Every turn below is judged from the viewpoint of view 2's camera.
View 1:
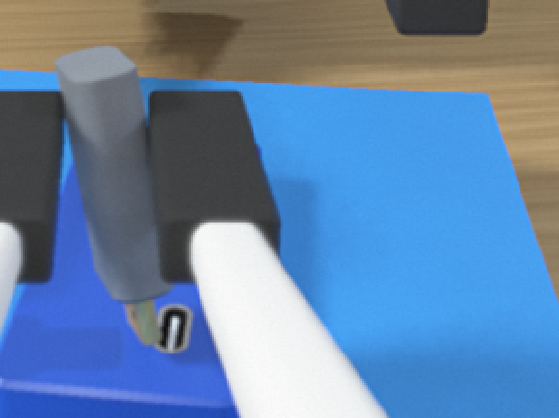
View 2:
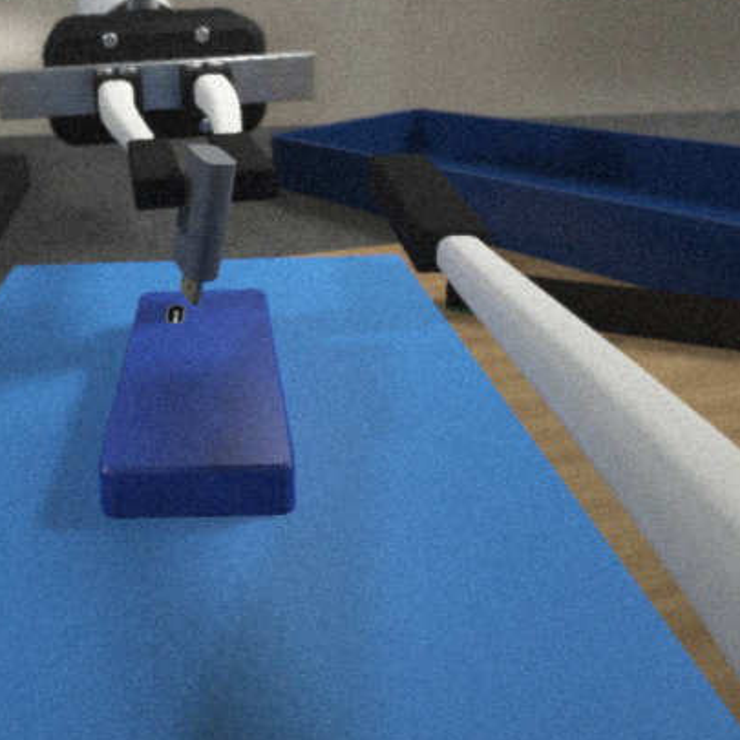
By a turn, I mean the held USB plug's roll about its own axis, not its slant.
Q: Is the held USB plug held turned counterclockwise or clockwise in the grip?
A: Counterclockwise
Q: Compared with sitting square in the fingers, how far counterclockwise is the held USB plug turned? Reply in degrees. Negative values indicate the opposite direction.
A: 14
